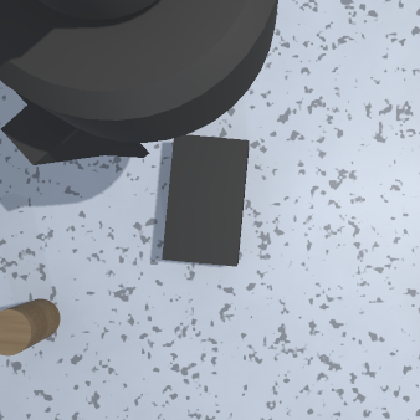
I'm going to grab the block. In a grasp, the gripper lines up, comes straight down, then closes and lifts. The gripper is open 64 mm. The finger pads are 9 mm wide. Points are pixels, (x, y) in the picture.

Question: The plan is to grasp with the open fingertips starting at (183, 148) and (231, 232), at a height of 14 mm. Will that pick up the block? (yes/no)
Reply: no
